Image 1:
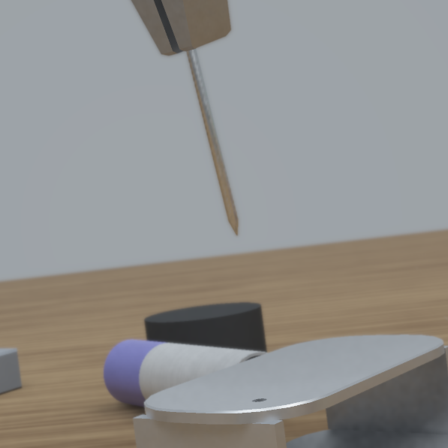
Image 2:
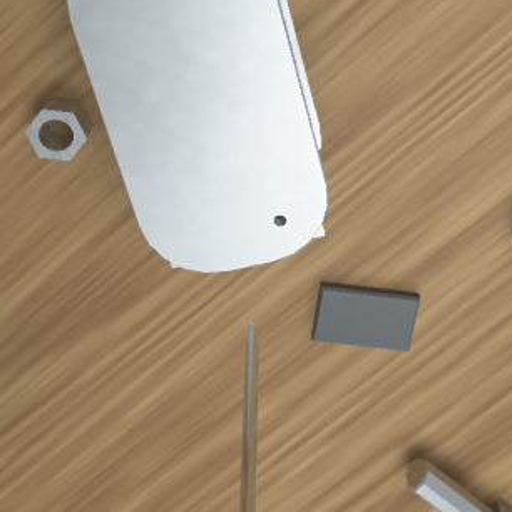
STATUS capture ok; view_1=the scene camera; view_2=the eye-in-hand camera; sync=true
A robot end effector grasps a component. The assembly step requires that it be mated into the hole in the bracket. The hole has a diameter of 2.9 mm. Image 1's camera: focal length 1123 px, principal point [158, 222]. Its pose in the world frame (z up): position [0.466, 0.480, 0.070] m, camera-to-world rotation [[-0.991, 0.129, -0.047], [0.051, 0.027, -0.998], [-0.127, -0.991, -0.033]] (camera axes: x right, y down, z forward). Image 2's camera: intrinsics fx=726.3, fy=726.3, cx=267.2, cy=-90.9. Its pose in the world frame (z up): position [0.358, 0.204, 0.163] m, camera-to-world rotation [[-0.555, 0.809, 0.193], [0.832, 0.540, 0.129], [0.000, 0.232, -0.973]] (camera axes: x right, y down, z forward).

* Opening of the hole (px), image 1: [259, 400]
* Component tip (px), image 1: [237, 236]
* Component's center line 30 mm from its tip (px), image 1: [200, 89]
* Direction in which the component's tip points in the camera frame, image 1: [0.25, 0.96, 0.11]
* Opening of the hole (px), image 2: [280, 220]
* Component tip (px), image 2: [252, 321]
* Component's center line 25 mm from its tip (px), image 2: [248, 482]
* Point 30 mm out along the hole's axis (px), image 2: [282, 331]
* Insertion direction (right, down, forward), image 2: [0.00, -0.23, 0.97]
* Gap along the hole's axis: 32.1 mm
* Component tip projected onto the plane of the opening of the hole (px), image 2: [255, 204]
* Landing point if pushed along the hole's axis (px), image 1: [257, 393]

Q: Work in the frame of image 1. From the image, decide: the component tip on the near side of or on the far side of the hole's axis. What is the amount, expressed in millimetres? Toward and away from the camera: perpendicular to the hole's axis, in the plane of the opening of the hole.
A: Far side, 6.6 mm

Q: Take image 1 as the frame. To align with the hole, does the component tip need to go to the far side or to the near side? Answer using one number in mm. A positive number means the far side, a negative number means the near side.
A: -6.6

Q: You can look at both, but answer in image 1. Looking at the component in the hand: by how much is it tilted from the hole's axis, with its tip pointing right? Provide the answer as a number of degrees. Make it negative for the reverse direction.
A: 7

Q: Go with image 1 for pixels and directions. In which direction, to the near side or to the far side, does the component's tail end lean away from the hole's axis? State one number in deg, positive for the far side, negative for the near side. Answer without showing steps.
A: -5

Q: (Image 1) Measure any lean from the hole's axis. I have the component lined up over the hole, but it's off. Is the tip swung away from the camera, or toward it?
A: Away from the camera.
